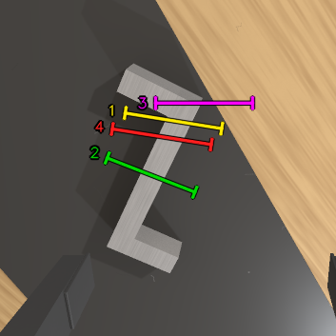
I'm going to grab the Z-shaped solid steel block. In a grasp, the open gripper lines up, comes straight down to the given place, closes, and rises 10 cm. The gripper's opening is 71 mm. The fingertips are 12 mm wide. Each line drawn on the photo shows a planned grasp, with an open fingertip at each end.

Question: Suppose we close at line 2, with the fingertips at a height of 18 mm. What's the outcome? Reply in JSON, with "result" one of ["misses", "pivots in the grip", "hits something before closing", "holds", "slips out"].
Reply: {"result": "holds"}
